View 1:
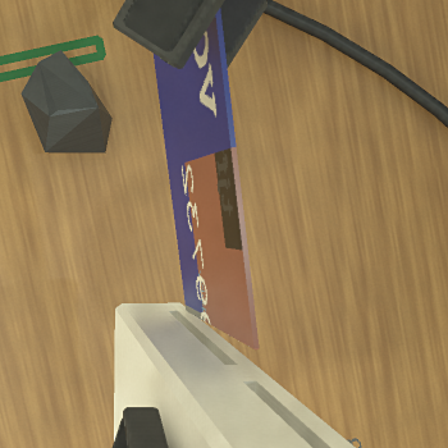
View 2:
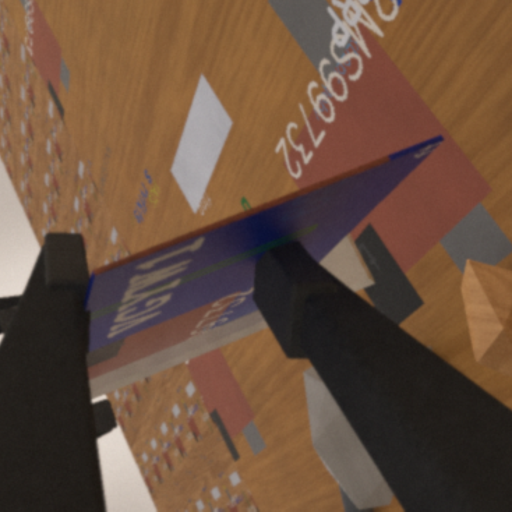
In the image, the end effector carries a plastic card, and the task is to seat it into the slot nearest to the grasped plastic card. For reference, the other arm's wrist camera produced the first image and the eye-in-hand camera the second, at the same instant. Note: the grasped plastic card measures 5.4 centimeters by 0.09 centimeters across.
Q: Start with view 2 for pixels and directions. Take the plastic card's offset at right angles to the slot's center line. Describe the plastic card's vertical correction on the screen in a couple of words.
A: Move it up

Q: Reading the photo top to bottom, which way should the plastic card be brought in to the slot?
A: Toward the top

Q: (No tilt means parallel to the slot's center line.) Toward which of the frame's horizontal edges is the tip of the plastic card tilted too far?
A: Toward the bottom edge

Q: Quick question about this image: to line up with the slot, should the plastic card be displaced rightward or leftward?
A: It should be displaced rightward.

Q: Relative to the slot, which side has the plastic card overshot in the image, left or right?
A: Left

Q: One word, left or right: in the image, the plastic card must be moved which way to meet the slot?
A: right

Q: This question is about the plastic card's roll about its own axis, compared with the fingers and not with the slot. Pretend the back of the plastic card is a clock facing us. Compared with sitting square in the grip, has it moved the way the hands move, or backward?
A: It has moved backward, 22°.
